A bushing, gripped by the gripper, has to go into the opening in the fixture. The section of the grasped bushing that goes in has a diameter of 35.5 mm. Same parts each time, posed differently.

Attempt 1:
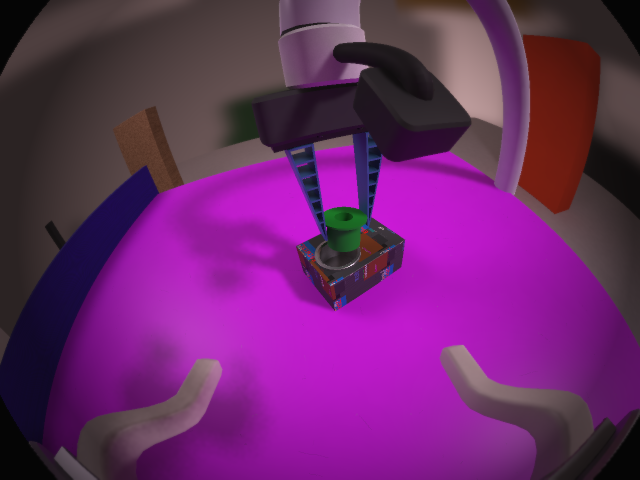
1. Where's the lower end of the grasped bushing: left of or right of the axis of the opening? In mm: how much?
right, 8.3 mm
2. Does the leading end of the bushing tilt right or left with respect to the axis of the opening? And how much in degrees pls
left, 5.0°
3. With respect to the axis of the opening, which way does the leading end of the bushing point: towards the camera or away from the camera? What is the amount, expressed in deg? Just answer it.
towards, 7.1°
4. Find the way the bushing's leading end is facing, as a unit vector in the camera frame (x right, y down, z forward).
[0.05, 0.84, 0.53]

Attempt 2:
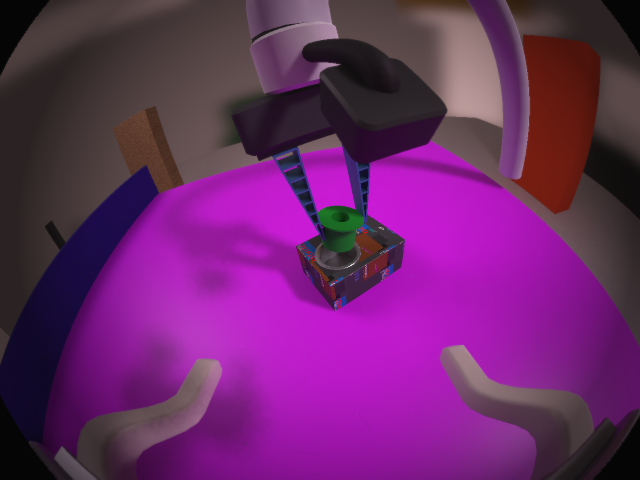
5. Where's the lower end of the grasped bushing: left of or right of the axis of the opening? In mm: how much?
right, 2.3 mm
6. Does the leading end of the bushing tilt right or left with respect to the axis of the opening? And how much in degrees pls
left, 10.0°
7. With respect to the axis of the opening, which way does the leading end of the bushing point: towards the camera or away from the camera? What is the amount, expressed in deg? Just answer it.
towards, 3.2°
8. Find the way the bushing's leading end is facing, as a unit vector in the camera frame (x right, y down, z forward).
[-0.04, 0.81, 0.59]

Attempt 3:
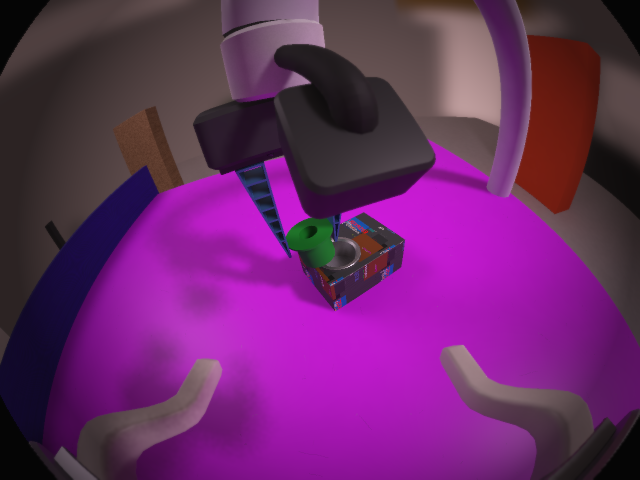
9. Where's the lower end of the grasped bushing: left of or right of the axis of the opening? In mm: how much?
left, 20.2 mm
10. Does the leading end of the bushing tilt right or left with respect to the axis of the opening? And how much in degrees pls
right, 9.8°
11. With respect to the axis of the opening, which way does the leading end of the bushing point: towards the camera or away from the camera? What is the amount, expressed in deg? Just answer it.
towards, 1.6°
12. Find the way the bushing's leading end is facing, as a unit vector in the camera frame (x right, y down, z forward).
[0.30, 0.74, 0.60]

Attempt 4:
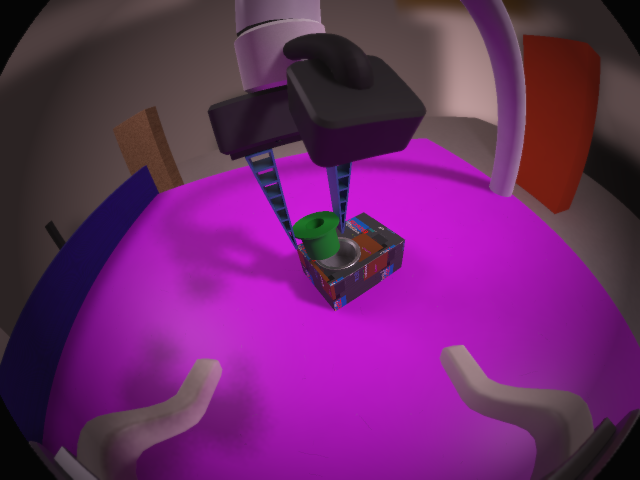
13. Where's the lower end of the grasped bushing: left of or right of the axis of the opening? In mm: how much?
left, 14.3 mm
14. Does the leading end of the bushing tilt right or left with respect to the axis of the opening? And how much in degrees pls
right, 6.8°
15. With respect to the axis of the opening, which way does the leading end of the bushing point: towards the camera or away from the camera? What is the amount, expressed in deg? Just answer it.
towards, 7.1°
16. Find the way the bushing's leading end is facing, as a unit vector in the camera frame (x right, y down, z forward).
[0.26, 0.81, 0.52]
